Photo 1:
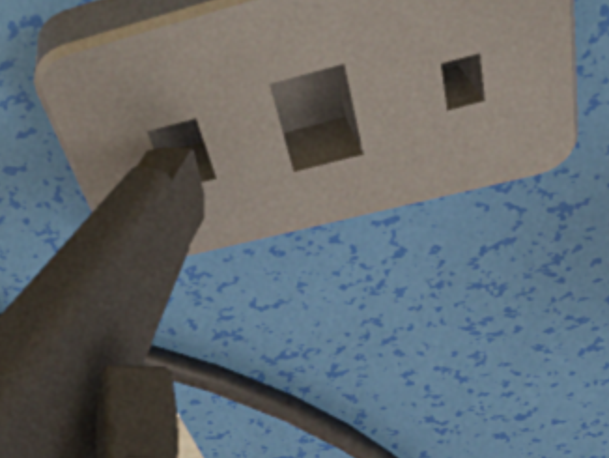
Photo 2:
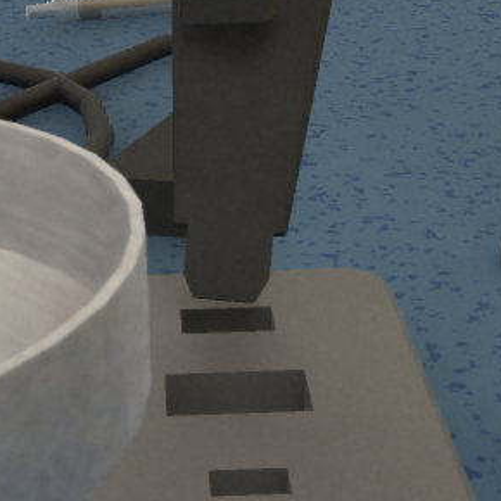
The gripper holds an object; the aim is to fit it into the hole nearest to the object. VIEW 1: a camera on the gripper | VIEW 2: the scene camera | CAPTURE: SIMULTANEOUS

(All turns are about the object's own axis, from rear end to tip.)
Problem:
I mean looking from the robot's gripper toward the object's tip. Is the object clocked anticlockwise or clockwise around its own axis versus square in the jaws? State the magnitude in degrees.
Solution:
22° anticlockwise
